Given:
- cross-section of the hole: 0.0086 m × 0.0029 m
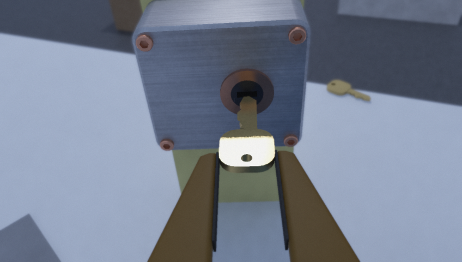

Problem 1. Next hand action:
It's lined up and straight, so push it straight in.
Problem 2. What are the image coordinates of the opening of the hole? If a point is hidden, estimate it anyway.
[247, 94]
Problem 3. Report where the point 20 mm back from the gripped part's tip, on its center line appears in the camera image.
[246, 128]
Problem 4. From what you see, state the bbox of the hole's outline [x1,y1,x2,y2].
[236, 91, 257, 97]
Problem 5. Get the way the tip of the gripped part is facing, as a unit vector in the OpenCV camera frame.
[0.04, -0.64, 0.77]
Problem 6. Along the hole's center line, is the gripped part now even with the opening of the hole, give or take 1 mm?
No
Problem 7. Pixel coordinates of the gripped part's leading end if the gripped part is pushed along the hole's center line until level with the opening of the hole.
[246, 94]
